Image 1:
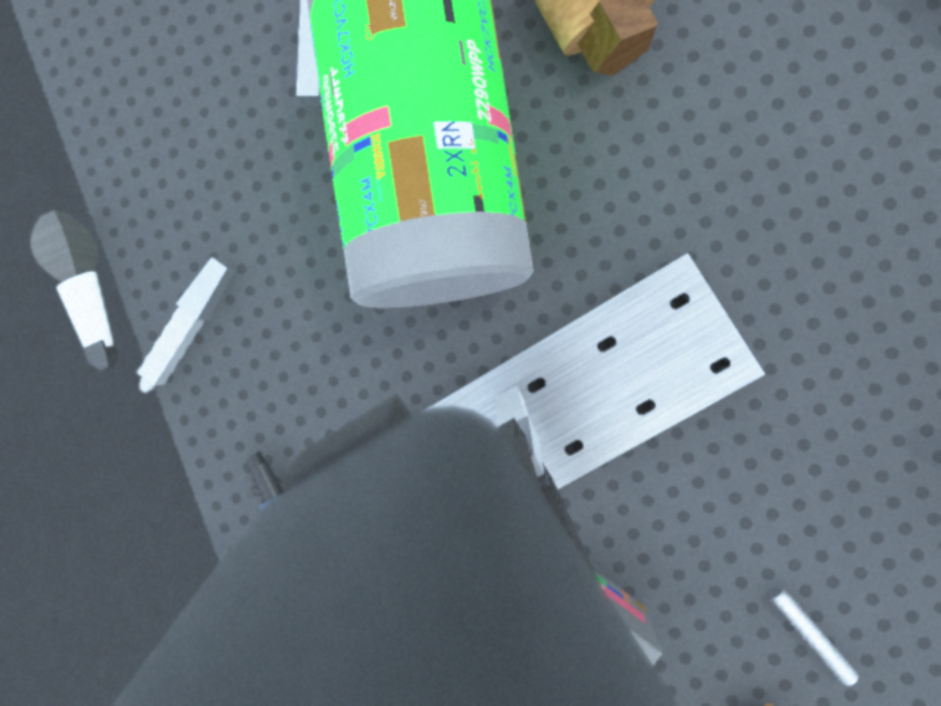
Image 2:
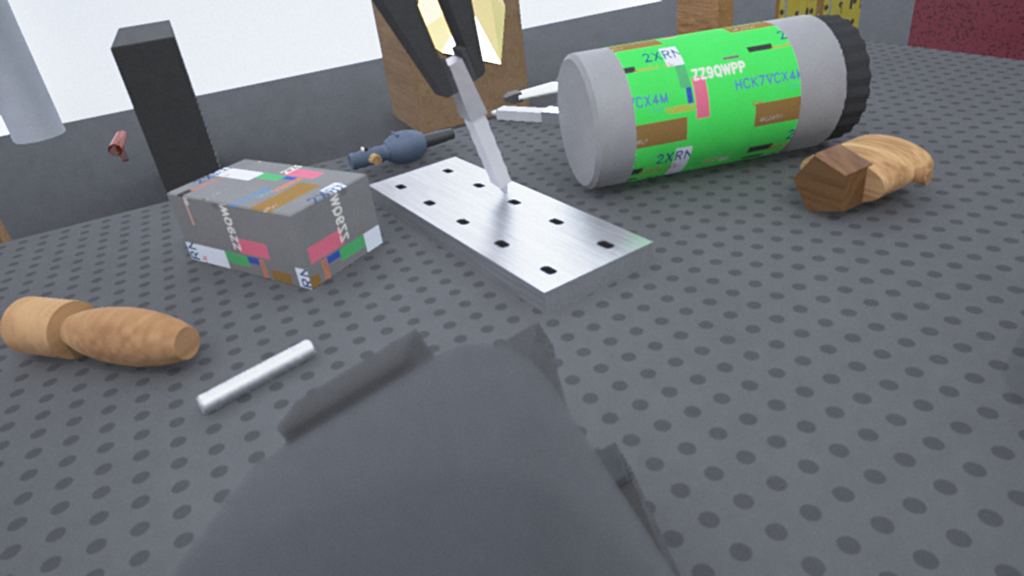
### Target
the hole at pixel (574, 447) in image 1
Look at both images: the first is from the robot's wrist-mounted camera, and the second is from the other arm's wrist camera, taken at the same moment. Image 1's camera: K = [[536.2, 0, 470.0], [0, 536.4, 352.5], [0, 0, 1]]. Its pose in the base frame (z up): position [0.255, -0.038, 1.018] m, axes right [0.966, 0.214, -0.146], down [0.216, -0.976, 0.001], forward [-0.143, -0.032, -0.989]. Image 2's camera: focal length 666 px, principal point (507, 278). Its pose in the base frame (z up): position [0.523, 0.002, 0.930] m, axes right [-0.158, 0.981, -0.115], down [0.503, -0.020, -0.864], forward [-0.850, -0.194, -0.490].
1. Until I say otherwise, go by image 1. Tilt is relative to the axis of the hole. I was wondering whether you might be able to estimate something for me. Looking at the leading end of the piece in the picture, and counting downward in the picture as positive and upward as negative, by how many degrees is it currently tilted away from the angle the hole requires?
-13°

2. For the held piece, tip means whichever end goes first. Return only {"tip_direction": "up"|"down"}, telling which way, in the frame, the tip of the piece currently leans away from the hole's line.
{"tip_direction": "up"}

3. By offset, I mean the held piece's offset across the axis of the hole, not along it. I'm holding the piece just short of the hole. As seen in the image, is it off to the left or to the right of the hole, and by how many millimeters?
To the left, 24.8 mm

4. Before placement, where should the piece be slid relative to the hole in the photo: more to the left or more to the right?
It should be slid more to the right.

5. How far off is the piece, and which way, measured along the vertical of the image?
19.8 mm toward the top

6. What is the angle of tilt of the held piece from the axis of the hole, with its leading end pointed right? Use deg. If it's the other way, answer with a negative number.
-8

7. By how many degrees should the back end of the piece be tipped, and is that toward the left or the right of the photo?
8°, toward the left.
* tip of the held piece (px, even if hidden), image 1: (507, 394)
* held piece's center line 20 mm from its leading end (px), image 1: (511, 411)
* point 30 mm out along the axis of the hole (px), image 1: (578, 464)
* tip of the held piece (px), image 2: (505, 193)
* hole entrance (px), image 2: (462, 221)
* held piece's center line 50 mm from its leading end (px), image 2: (465, 95)
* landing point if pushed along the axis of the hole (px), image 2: (505, 193)
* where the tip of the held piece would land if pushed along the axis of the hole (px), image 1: (507, 394)

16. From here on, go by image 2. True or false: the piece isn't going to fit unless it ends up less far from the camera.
True

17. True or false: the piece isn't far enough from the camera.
False
